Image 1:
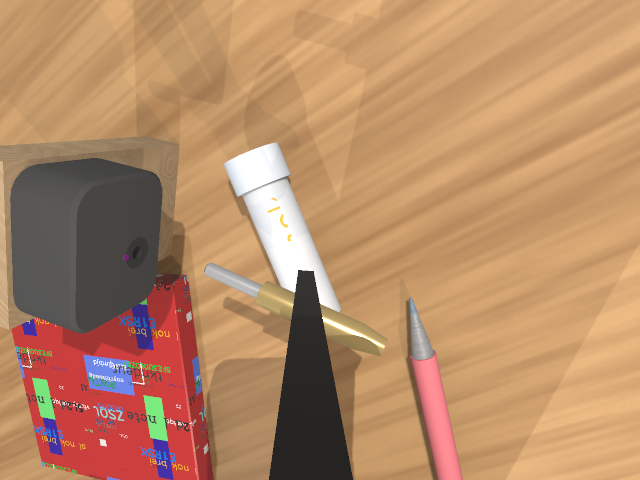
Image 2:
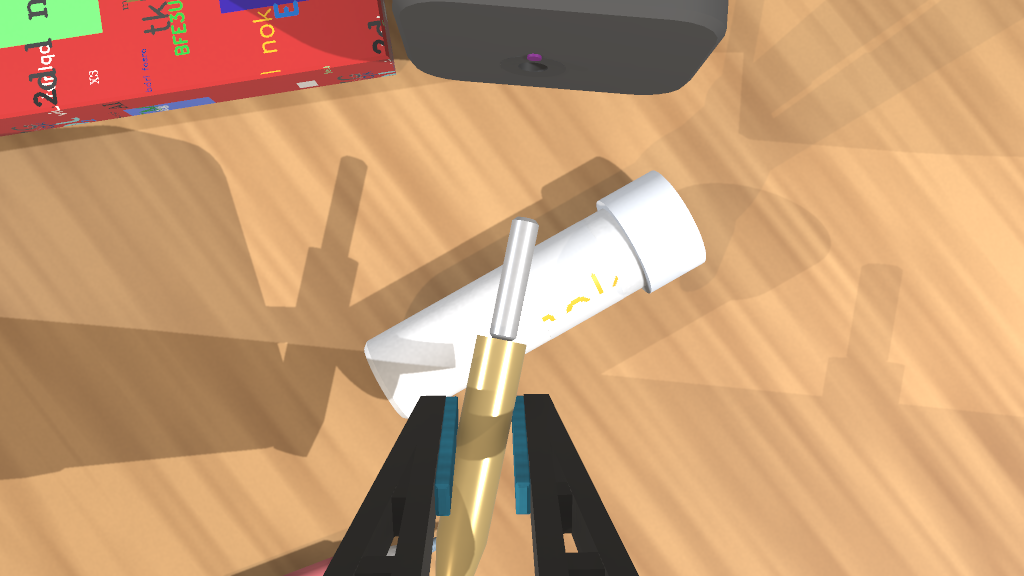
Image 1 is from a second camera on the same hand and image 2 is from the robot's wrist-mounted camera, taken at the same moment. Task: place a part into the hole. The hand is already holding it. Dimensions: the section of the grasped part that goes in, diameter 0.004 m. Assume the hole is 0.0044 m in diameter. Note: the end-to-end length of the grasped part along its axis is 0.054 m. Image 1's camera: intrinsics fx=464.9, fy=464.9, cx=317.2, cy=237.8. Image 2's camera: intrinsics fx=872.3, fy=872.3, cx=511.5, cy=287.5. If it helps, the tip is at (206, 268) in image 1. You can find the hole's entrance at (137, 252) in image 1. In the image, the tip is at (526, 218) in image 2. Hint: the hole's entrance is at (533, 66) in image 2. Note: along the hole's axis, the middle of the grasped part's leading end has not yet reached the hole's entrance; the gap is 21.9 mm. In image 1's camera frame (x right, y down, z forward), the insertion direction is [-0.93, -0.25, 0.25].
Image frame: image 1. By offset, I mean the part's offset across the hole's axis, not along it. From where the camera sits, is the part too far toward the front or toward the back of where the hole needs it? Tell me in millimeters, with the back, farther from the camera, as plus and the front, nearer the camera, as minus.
+1.7 mm
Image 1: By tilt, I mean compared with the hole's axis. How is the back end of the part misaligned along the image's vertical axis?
Tilted down
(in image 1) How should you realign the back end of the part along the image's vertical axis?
Tilt it up
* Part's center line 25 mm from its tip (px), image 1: (284, 303)
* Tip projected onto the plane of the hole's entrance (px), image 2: (537, 72)
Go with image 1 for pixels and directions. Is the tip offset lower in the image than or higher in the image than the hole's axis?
Higher
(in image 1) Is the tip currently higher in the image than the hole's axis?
Yes
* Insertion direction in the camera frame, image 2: [0.08, -1.00, 0.05]
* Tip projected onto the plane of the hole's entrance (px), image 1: (142, 248)
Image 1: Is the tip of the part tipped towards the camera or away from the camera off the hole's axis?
Towards
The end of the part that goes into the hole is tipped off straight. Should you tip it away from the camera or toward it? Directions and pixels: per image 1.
away
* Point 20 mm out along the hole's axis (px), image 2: (522, 203)
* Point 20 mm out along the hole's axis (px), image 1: (196, 271)
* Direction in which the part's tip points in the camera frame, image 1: [-0.90, -0.37, 0.22]
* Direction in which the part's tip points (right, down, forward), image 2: [0.20, -0.98, 0.06]
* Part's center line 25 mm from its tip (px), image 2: (492, 387)
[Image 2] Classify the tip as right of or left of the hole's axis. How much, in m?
0.0007 m right
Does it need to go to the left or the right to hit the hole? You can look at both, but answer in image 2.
left
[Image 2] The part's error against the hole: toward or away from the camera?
Away
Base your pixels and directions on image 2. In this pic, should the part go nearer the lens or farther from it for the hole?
Nearer
